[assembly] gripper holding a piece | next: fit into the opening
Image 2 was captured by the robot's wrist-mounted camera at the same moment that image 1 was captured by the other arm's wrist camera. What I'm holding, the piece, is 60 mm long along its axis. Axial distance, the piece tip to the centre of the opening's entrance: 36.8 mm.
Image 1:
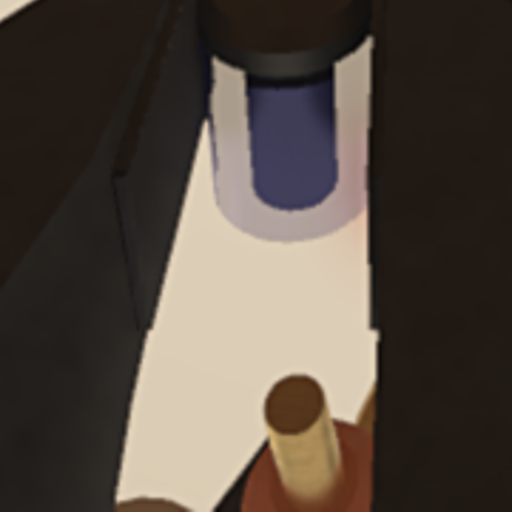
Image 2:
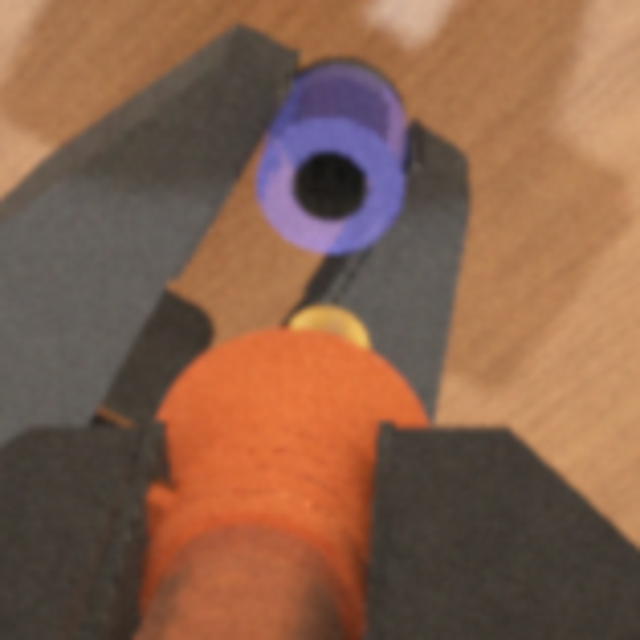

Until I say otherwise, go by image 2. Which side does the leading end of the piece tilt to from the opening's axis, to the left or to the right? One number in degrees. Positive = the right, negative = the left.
3
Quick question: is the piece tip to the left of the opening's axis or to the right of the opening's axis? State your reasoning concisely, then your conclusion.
Leading end at (325, 346), opening at (329, 186)
Gap along the axis ≈ 36.8 mm
Pushed straight in, it lands at (347, 187)
Its miss has a component of 17.2 px to the right
Scale that way ≈ 8.73 px/mm
Offset = 17.2 / 8.73 = 2.0 mm
Answer: right
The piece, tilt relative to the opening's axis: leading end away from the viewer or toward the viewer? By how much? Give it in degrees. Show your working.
If it were straight, the piece would be seen about 30° from end-on
It's seen about 22° from end-on
Its tail end leans 30 - 22 = 8° toward the viewer, so its leading end points away from the viewer
Answer: 8° away
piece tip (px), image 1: (294, 403)
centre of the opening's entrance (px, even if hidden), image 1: (295, 178)
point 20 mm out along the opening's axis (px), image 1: (302, 313)
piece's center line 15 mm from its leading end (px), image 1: (311, 469)
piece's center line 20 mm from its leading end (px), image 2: (299, 441)
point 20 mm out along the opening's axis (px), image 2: (317, 263)
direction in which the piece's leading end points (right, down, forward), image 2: [0.04, -0.31, 0.95]
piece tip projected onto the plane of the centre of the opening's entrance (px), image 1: (279, 171)
